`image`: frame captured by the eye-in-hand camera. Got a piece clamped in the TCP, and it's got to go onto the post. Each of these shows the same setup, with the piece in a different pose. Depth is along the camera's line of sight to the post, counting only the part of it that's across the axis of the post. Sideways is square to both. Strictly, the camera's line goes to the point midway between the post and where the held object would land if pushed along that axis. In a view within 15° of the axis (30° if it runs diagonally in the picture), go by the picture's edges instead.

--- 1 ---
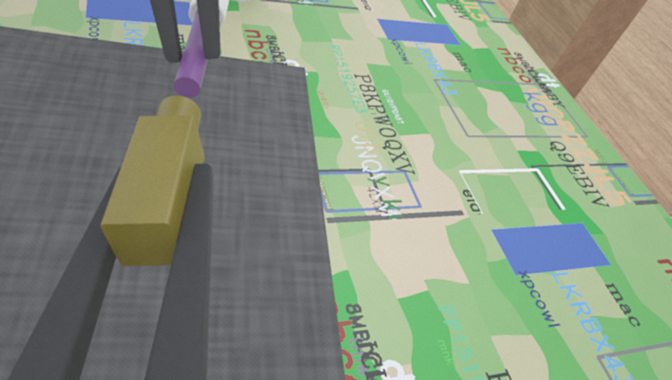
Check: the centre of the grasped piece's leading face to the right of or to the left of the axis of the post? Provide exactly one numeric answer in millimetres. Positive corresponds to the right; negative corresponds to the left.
0
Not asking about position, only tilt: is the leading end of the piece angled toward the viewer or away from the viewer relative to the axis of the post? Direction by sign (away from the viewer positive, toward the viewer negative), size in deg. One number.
0
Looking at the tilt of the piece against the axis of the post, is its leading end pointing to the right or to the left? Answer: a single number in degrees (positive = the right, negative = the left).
0
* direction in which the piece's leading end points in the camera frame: [-0.03, -0.73, 0.68]

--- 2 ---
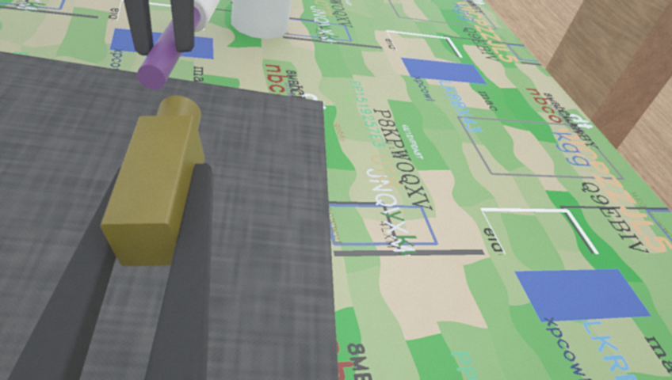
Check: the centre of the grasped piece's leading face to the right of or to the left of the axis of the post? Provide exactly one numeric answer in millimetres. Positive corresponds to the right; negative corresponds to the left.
12
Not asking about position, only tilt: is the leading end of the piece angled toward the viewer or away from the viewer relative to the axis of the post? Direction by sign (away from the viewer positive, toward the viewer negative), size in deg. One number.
-3
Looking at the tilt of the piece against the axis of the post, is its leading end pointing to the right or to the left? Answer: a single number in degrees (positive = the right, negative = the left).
-7
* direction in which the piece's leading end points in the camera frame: [-0.03, -0.73, 0.68]

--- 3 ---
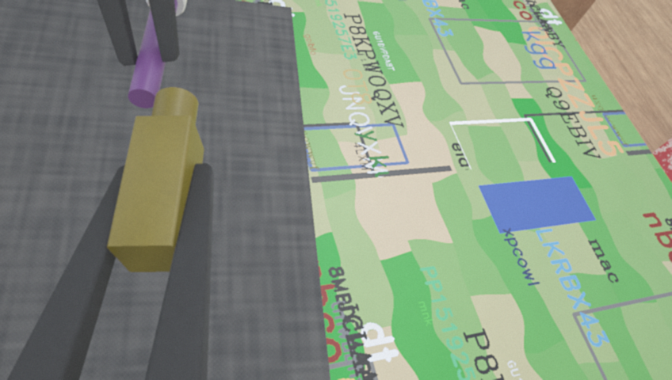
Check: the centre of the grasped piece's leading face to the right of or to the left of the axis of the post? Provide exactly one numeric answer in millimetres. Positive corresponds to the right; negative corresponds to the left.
10
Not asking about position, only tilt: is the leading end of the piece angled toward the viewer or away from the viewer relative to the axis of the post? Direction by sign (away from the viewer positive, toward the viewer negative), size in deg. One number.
-3
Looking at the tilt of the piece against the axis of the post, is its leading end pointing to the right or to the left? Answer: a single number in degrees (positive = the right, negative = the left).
-1
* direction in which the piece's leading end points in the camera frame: [-0.02, -0.86, 0.51]

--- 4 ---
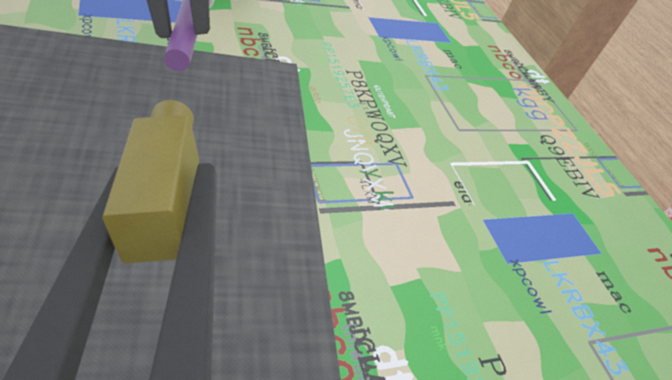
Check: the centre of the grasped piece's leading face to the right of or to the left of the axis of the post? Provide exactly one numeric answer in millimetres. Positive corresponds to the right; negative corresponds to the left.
4
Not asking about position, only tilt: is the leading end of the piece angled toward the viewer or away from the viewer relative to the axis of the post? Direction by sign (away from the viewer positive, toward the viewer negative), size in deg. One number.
5
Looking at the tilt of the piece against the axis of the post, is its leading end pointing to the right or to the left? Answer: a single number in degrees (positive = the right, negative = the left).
-2
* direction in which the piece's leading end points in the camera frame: [-0.10, -0.67, 0.74]

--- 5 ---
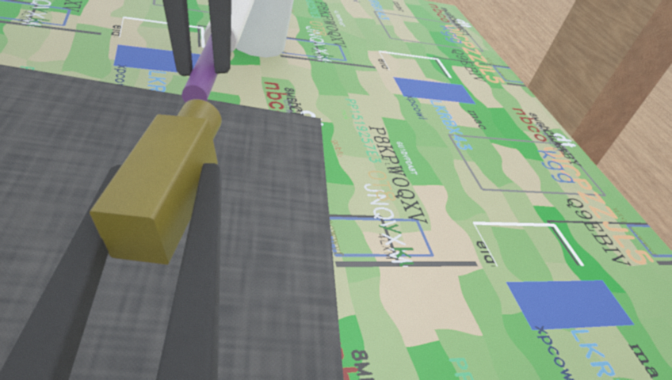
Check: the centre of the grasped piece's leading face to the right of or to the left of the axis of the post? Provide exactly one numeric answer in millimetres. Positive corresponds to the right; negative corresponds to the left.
5
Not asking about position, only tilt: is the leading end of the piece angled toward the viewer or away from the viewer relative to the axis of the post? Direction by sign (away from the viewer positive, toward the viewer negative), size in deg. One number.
-7
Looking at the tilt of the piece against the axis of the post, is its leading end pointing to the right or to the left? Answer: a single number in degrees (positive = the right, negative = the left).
5
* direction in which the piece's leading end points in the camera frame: [0.15, -0.68, 0.72]

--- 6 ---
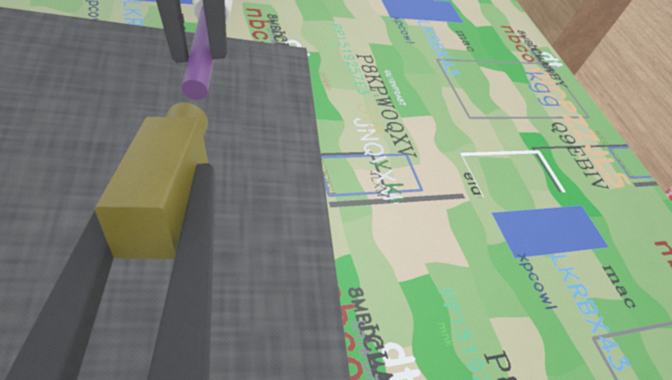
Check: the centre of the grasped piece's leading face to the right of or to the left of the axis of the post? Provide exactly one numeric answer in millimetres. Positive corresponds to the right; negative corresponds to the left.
0
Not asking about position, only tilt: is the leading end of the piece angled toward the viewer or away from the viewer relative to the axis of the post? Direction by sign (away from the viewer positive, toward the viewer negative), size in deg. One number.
10
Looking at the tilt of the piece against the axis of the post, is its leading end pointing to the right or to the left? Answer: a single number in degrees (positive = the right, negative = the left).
6
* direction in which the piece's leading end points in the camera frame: [0.02, -0.63, 0.78]
